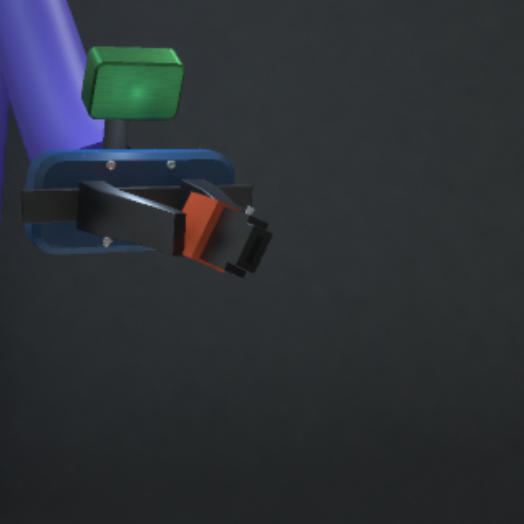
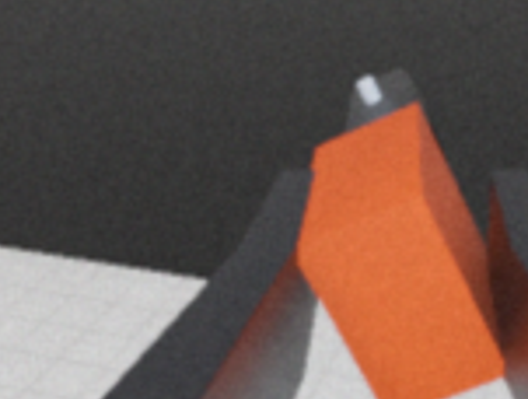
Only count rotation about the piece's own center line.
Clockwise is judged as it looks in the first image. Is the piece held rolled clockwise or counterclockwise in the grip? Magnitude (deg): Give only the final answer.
25° clockwise

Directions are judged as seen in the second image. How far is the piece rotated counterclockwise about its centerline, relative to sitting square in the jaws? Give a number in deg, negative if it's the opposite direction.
25

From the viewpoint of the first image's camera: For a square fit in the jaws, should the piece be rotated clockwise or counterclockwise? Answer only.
counterclockwise

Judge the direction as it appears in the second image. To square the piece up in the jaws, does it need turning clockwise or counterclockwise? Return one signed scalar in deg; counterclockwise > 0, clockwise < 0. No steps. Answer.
-25
